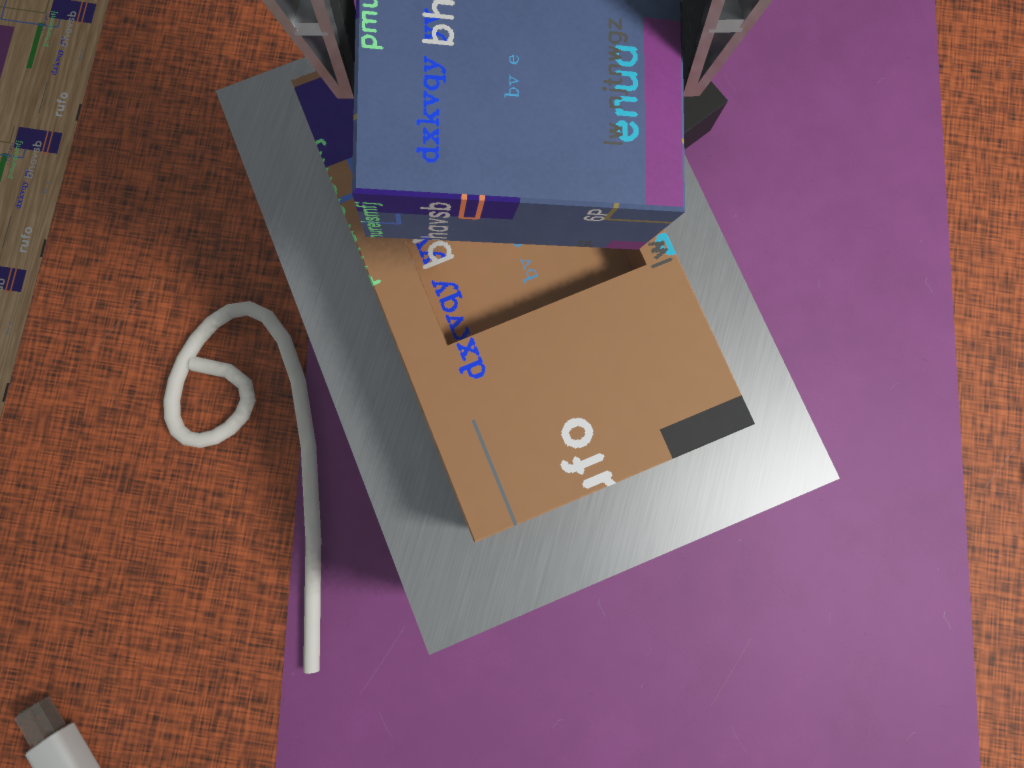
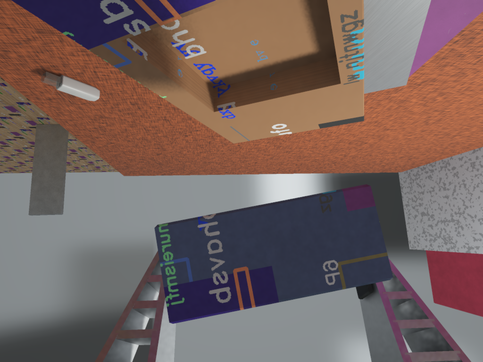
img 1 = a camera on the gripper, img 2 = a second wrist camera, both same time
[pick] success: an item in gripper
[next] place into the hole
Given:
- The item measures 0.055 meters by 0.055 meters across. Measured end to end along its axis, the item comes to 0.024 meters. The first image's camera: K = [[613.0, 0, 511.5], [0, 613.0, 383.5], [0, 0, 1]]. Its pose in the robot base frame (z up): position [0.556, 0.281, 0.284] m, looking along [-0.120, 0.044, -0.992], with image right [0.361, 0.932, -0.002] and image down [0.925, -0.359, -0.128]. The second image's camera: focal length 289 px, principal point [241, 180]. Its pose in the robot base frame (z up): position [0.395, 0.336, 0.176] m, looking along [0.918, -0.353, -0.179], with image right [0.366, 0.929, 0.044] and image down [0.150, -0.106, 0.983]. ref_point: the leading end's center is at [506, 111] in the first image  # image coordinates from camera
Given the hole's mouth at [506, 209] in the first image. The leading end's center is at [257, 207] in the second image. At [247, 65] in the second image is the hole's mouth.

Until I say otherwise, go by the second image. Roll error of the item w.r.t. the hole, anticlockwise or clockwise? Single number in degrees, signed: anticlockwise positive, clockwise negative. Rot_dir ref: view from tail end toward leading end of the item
-22
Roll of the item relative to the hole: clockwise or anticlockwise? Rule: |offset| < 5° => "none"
clockwise
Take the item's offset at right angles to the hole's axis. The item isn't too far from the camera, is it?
Yes, it is.
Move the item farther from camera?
No
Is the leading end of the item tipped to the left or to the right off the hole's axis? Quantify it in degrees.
8° left
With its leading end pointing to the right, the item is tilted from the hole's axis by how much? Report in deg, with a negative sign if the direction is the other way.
-8
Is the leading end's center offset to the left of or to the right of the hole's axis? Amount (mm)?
0.5 mm right
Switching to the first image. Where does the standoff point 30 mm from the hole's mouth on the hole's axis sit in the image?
[505, 157]
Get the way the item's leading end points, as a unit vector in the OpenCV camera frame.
[-0.14, 0.06, 0.99]
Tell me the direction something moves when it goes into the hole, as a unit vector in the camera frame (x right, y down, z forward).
[0.00, 0.13, 0.99]
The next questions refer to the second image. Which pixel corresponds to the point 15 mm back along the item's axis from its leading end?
[265, 250]
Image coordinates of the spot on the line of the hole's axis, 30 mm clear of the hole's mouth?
[252, 143]
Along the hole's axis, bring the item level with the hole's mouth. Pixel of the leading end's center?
[249, 68]
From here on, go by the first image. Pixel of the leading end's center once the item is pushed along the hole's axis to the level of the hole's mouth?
[508, 214]
